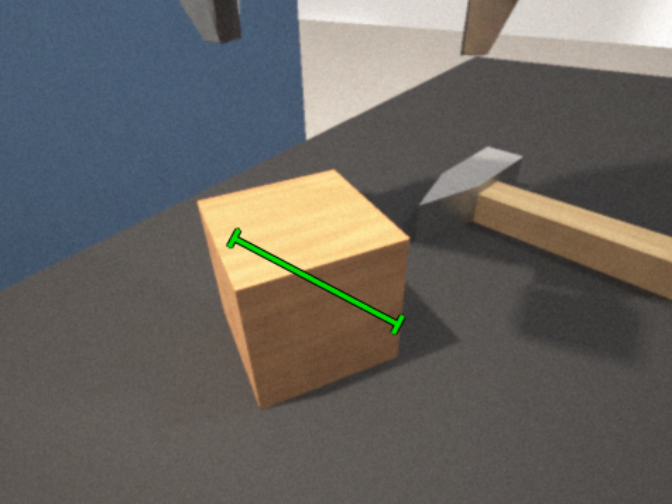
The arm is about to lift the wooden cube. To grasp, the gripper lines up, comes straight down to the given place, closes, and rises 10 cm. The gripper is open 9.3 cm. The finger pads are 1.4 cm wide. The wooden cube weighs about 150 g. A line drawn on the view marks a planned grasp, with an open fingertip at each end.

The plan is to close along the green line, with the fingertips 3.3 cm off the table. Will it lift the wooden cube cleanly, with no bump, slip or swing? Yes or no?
Yes
